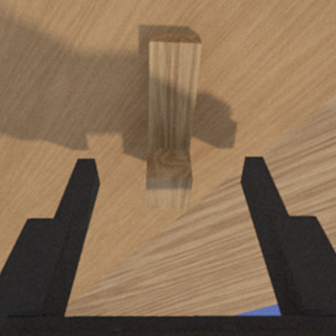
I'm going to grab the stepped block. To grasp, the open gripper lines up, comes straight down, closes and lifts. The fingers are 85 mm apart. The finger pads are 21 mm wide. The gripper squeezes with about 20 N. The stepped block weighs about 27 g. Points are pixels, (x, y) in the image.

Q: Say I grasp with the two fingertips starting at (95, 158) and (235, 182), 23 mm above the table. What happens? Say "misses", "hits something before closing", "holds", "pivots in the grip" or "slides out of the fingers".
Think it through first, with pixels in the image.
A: Way in: clear.
The fingers overlap it by 13 mm from their tips.
Width at the pads: 27 mm
Once gripped, the pads press on it head-on.
Weight: about 27 g
Center of mass: (169, 134), 18 mm horizontally from the middle of where it's gripped
The pads can hold that.
Answer: holds
